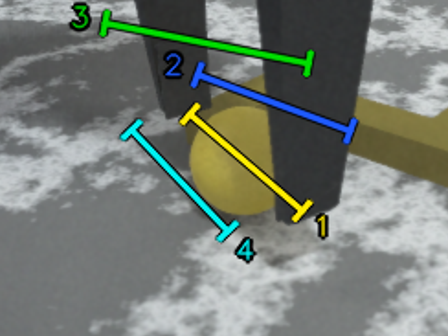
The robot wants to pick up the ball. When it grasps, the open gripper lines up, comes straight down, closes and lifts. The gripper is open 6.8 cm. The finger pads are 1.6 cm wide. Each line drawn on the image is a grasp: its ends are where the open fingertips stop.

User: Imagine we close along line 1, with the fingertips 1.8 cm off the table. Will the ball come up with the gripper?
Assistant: Yes.
